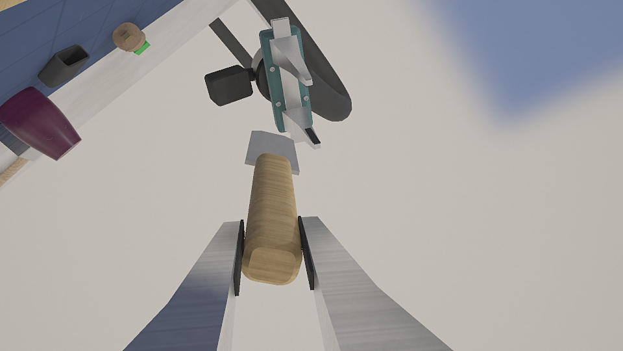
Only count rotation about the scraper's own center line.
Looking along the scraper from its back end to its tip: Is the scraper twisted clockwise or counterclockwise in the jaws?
Clockwise
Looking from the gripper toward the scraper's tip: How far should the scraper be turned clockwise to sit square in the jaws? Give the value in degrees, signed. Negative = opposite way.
-15.3
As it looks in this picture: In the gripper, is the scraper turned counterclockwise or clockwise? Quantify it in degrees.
15.3° clockwise
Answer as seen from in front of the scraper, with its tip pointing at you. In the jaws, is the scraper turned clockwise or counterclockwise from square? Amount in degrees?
15.3° counterclockwise
